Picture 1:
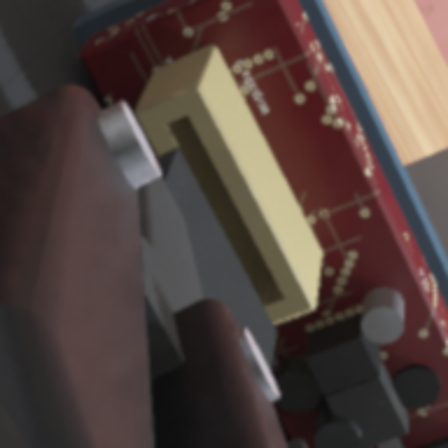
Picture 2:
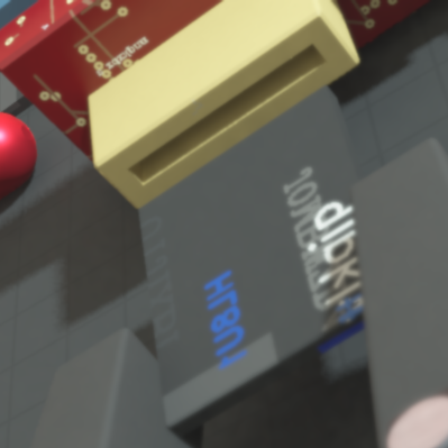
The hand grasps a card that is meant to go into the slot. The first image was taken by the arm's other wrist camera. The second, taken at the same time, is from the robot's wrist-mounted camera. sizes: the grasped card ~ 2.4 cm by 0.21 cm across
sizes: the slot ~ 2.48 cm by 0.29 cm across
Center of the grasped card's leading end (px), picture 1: (220, 244)
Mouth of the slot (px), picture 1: (226, 214)
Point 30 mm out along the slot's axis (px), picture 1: (187, 352)
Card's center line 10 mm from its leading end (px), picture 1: (208, 289)
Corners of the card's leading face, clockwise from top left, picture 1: (160, 153), (178, 146), (277, 330), (260, 336)
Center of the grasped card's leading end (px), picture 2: (235, 153)
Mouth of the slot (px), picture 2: (225, 116)
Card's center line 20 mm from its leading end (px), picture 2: (263, 277)
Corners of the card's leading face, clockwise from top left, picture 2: (138, 207), (325, 83), (336, 96), (150, 219)
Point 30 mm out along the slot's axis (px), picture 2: (266, 299)
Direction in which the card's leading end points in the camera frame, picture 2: [-0.14, -0.67, 0.73]
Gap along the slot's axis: 7.3 mm
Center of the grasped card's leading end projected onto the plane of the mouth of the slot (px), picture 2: (226, 114)
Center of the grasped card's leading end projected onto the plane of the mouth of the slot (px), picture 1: (228, 215)

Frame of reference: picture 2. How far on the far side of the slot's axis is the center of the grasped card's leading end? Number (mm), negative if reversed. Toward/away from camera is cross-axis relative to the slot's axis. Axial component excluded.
-0.2

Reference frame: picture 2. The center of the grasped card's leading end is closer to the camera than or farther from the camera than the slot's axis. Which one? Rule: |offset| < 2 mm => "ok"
ok

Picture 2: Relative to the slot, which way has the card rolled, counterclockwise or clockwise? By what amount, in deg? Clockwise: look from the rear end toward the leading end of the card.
0.0 degrees

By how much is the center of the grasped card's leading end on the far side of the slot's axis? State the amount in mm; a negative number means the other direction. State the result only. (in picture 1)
0.1
